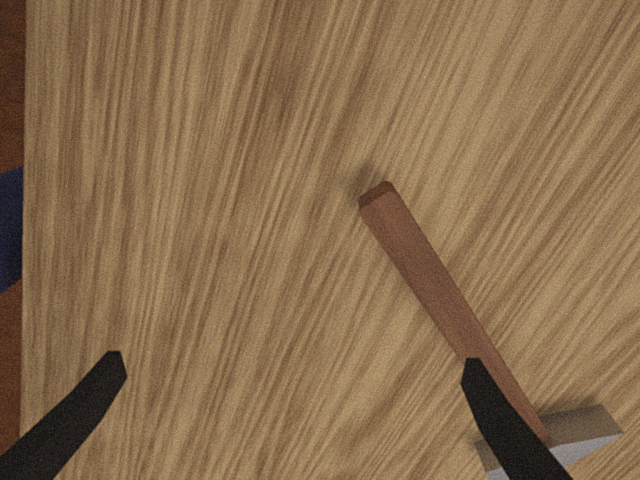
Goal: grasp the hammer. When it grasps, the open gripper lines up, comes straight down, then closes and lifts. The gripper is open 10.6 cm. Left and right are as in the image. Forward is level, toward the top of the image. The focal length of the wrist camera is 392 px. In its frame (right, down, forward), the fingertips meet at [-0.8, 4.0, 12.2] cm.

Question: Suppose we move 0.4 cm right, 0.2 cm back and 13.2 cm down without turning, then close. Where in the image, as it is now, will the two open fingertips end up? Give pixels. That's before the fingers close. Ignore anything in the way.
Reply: [229, 212] and [401, 215]

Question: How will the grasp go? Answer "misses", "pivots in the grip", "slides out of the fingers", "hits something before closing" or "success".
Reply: hits something before closing

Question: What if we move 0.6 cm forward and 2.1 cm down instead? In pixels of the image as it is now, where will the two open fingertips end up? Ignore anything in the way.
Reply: [147, 308] and [447, 313]

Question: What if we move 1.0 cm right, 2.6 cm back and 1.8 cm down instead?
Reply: [187, 382] and [463, 387]

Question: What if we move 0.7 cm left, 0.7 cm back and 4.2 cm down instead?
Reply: [157, 305] and [411, 310]
